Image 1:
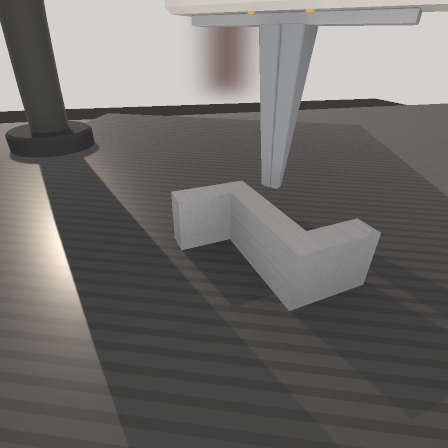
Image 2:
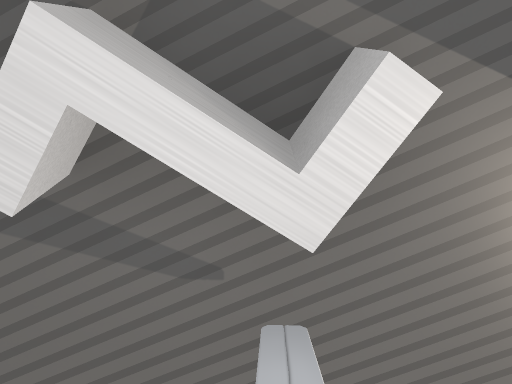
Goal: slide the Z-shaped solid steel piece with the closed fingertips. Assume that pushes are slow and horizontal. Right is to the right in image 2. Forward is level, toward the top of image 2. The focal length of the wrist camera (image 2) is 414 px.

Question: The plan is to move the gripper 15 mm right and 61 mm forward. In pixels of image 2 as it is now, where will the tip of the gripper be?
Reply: [347, 142]

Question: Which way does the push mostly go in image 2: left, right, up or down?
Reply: up

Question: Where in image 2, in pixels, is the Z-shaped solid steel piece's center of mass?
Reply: [196, 125]

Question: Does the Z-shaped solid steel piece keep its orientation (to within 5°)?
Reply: No.

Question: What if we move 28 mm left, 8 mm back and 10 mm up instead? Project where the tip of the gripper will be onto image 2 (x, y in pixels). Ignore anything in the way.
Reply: [191, 375]
